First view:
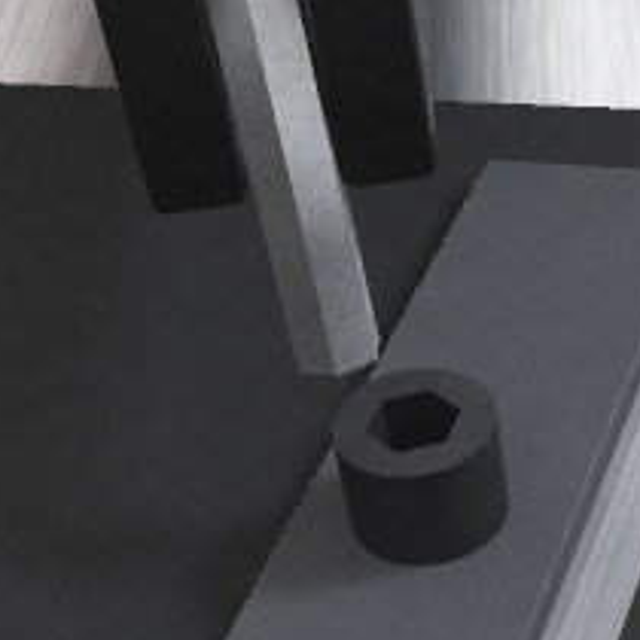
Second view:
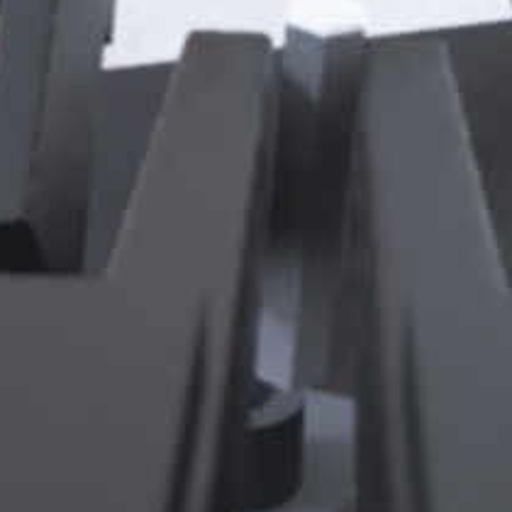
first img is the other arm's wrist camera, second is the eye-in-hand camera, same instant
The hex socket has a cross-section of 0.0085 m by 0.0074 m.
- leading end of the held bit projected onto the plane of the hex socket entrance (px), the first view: x=349, y=404
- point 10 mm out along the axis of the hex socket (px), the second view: x=237, y=307
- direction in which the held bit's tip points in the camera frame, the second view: [-0.09, 0.83, 0.56]

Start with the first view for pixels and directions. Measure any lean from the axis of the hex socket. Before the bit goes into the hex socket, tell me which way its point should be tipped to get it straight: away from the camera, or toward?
Away

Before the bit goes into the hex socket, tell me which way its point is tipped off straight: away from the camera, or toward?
Toward
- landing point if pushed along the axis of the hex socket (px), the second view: x=289, y=410

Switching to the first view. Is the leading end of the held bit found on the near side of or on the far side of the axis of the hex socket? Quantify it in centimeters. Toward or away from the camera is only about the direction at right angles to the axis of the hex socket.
0.4 cm to the far side

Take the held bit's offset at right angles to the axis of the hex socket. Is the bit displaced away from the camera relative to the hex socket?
Yes
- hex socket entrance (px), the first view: x=413, y=421
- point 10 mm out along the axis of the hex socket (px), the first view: x=397, y=328

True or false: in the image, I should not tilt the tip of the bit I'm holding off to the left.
False

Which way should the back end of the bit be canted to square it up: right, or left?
It should be canted right.
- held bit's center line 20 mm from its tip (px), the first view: x=288, y=140
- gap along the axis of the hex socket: 0.5 cm

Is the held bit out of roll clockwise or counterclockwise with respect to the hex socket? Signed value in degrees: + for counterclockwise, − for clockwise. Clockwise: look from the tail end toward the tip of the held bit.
+21

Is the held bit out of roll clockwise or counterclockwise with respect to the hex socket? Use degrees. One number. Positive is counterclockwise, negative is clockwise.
+21
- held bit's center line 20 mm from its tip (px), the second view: x=306, y=210
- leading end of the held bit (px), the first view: x=340, y=360
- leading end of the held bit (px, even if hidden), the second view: x=290, y=369
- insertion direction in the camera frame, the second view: [-0.04, 0.93, 0.37]
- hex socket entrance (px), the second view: x=236, y=392
